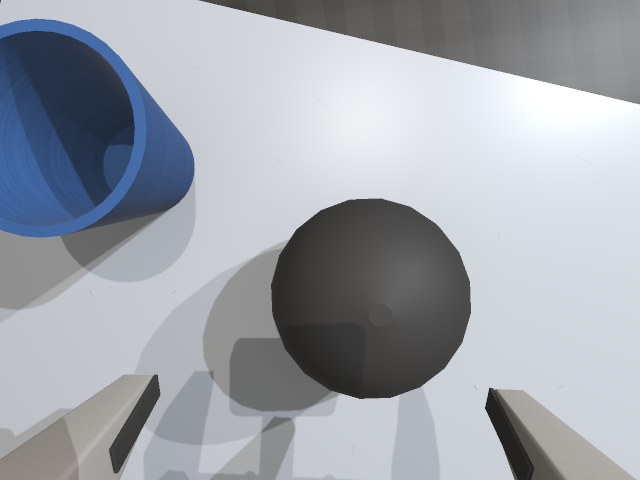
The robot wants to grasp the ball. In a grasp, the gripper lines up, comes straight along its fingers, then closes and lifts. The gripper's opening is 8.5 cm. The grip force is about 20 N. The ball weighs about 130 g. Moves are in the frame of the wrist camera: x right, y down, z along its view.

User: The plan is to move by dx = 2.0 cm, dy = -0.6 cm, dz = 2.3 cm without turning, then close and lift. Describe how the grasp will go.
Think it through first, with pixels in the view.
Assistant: Open fingertips: [252, 340] and [523, 351]
Their height above the table: 6.6 cm
Way in: clear.
The fingers overlap it by 0.6 cm from their tips.
They meet a corner or a slope.
That's too steep for friction to hold.
Answer: It slips out of the fingers as they lift.
